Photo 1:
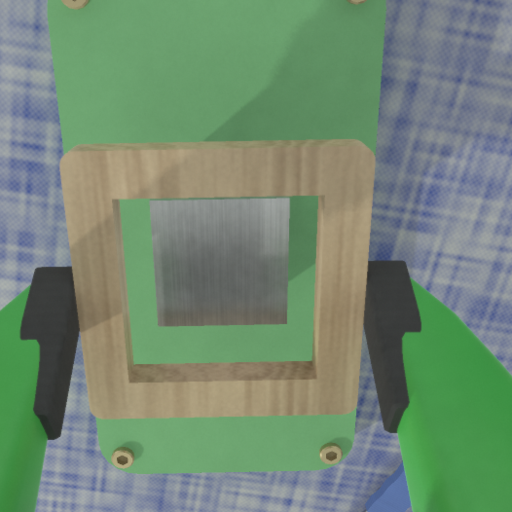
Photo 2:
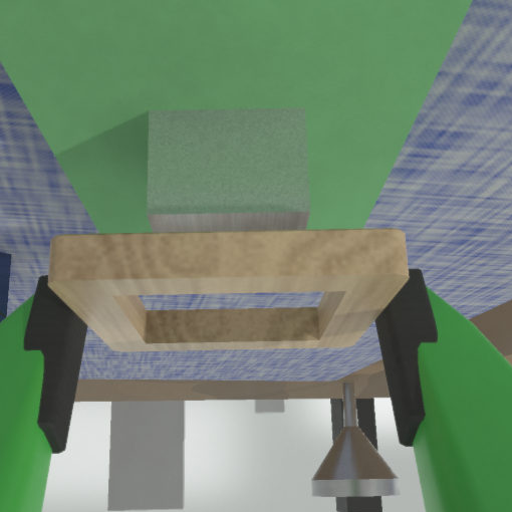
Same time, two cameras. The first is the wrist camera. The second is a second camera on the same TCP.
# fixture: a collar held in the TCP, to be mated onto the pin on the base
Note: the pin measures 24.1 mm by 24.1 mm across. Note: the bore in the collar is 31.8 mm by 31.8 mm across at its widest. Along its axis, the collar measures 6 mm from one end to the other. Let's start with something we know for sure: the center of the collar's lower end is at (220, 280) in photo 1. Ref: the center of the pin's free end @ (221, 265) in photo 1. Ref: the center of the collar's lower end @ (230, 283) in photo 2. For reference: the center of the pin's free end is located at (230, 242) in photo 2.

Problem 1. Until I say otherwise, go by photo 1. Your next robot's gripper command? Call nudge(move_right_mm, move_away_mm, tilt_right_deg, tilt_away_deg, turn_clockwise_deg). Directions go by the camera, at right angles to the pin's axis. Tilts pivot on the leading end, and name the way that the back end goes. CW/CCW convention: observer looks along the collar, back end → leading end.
nudge(0.0, 0.0, 0, 0, 0)
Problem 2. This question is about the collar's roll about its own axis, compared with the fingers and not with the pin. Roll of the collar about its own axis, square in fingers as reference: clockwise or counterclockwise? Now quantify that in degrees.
0.0 degrees
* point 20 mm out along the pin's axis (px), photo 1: (220, 312)
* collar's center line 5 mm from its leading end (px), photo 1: (220, 291)
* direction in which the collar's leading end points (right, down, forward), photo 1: [-0.01, -0.39, 0.92]
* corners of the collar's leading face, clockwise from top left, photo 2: (46, 233), (408, 226), (350, 315), (115, 320)
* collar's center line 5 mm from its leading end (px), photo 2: (231, 313)
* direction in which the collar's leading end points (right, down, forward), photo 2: [-0.02, -0.96, 0.27]
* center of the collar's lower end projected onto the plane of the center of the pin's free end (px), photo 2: (230, 242)
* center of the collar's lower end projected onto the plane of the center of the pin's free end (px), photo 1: (221, 265)
